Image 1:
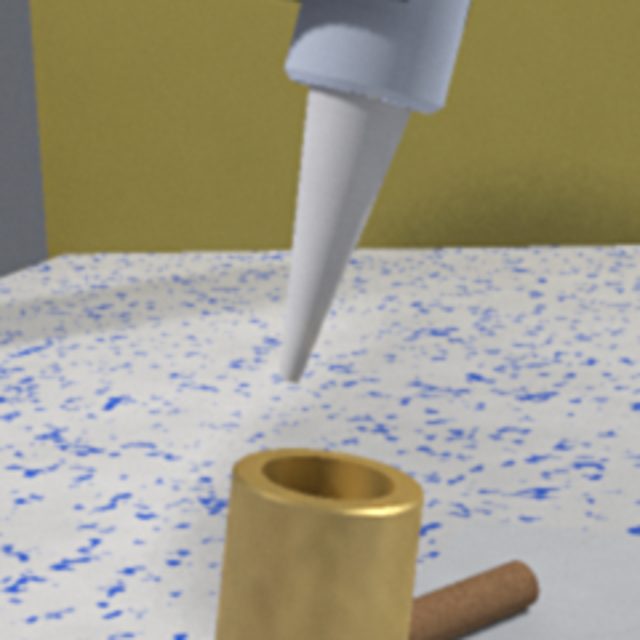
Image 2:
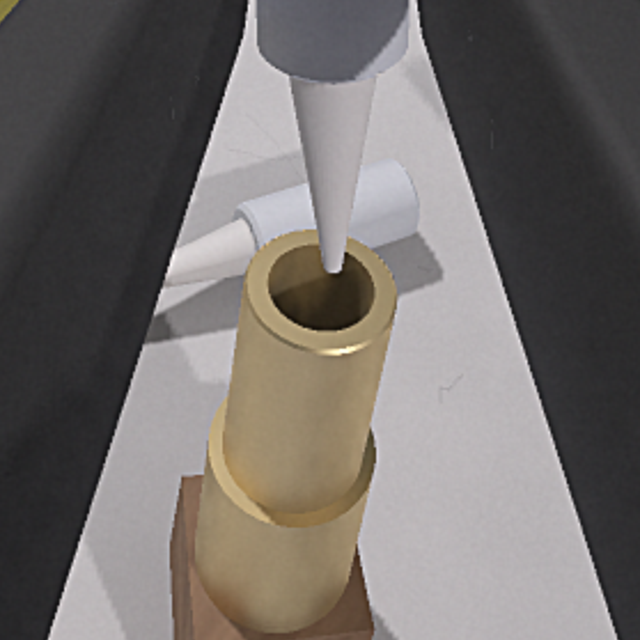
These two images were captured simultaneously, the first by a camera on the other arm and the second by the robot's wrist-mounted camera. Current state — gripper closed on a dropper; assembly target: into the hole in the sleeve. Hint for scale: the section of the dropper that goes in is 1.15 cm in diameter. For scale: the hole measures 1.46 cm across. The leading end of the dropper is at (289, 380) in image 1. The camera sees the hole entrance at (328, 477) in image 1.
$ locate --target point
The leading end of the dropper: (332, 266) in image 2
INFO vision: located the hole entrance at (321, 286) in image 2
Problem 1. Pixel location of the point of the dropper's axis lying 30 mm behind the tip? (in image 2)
(332, 62)
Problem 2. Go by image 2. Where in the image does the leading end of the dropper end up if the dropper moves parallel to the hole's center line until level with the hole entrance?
(322, 320)
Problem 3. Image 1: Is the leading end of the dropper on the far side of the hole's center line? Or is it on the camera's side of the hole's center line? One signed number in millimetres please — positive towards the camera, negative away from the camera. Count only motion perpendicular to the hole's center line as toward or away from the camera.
-1.5
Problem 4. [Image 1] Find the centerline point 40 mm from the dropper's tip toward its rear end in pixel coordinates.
(378, 26)
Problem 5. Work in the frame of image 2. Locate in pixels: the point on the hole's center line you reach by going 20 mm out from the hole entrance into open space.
(341, 174)
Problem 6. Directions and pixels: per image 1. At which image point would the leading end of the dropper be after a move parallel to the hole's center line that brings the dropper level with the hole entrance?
(280, 466)
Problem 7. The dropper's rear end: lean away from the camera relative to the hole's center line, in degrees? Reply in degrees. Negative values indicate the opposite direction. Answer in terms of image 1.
5.4
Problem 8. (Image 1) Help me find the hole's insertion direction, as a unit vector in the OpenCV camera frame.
[-0.09, 0.99, 0.11]
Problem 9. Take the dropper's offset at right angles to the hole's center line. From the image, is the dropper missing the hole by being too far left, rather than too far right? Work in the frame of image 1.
Yes
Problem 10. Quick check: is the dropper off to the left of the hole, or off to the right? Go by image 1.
It's off to the left.
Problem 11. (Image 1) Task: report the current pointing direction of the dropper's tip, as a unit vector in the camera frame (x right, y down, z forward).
[-0.24, 0.97, 0.03]
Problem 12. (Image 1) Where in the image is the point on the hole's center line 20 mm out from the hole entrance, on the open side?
(347, 297)
